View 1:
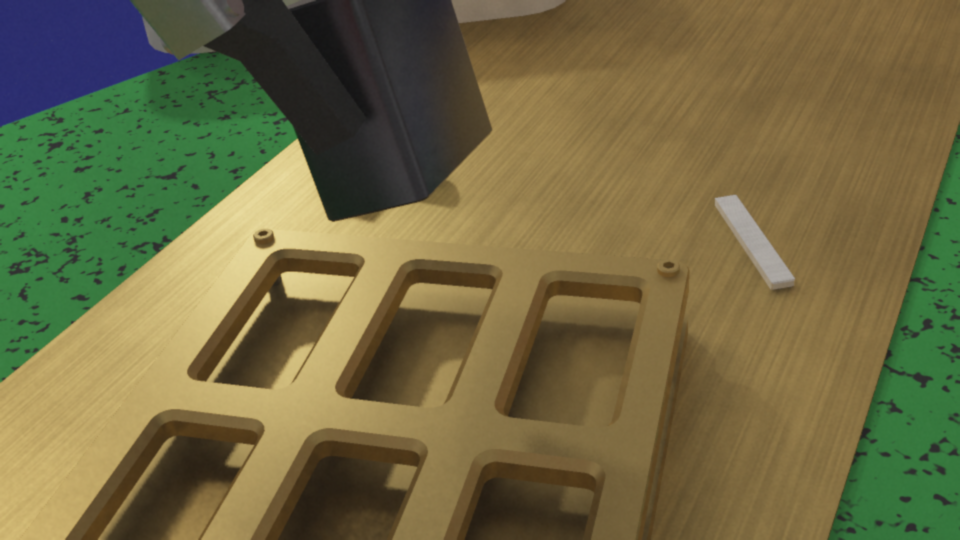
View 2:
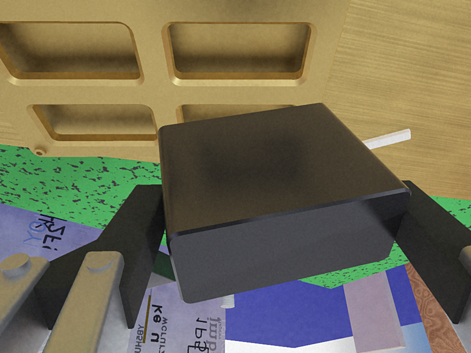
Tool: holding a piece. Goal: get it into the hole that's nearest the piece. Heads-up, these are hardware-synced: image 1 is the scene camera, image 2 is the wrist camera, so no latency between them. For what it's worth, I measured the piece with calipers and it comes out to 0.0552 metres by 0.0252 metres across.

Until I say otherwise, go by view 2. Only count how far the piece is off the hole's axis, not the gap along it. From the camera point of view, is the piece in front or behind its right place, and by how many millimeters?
Behind, 3 mm
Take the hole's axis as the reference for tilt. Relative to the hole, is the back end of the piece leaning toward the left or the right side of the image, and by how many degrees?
Toward the right side, 13 degrees
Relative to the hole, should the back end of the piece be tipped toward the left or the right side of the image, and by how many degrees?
Toward the left side, 13 degrees
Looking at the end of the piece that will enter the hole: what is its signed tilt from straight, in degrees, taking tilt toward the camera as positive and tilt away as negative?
-17°
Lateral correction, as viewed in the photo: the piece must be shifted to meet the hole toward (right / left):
Left
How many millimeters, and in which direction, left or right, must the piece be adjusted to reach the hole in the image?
1 mm, left
